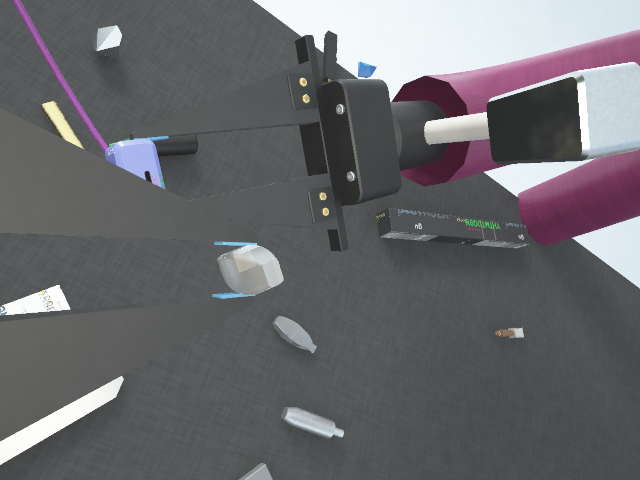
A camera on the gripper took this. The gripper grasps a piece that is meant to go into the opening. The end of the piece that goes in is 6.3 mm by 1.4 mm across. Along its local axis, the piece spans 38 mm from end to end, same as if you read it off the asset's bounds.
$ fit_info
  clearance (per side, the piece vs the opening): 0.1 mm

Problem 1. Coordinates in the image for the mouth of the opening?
x=148, y=180
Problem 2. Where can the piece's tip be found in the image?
x=221, y=266
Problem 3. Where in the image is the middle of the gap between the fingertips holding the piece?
x=251, y=268
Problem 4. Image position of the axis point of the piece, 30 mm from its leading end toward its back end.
x=260, y=271
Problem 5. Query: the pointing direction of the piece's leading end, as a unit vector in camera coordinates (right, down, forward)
[-0.55, 0.00, 0.83]
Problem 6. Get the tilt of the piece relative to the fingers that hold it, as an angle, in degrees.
69°
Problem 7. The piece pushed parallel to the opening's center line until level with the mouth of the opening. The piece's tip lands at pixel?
x=189, y=260
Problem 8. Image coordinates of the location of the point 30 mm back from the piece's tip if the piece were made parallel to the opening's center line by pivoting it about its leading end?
x=264, y=274
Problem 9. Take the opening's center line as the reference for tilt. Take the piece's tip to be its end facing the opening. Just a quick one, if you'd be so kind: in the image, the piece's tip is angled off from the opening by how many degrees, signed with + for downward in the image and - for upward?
+2°
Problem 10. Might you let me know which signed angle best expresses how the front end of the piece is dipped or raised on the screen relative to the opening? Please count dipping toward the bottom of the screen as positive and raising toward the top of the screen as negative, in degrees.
+2°
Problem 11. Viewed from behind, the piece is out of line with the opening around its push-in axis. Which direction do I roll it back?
Clockwise
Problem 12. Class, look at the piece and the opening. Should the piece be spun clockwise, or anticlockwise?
clockwise
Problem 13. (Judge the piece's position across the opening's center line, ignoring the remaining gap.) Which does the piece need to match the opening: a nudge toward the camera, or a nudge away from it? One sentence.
It needs a nudge toward the camera.
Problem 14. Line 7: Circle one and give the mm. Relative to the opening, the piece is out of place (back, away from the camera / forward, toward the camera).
Back, away from the camera, 15.1 mm
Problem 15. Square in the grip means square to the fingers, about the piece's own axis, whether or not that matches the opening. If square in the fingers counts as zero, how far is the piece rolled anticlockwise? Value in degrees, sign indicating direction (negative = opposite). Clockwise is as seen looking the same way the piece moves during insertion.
21
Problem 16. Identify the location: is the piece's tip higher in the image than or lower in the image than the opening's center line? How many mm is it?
lower, 30.4 mm
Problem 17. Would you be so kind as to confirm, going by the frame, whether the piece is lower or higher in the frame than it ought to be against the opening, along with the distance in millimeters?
Lower, 30.4 mm
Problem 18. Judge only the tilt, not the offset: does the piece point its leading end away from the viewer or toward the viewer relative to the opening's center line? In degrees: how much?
away, 3°
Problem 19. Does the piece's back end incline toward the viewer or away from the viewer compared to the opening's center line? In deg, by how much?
toward, 3°
